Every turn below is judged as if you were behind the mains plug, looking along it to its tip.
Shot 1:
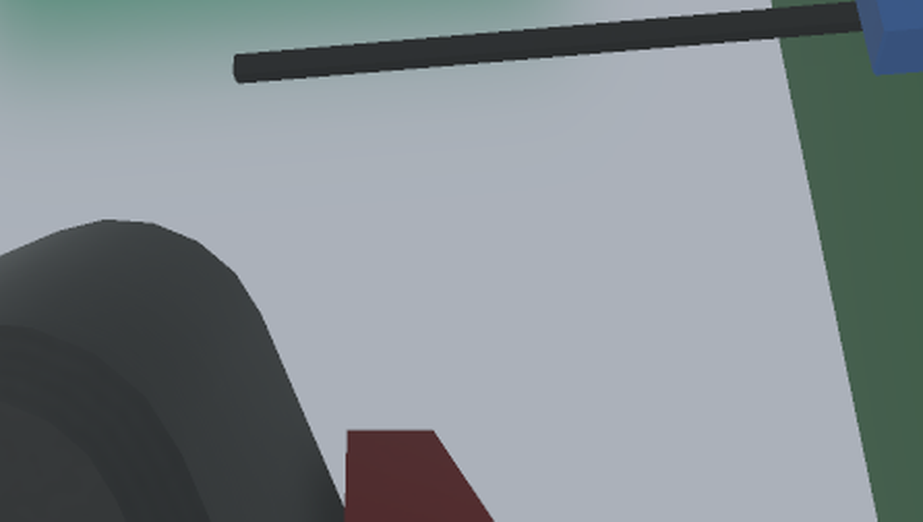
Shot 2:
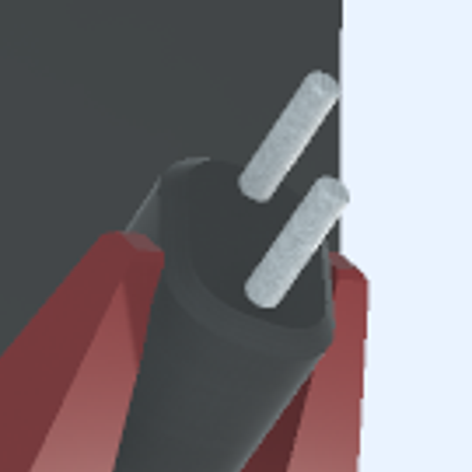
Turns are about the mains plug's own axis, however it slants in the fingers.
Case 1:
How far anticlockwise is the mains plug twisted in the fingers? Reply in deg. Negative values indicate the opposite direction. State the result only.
23
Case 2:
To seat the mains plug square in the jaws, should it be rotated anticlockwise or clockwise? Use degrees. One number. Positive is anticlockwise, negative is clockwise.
-23
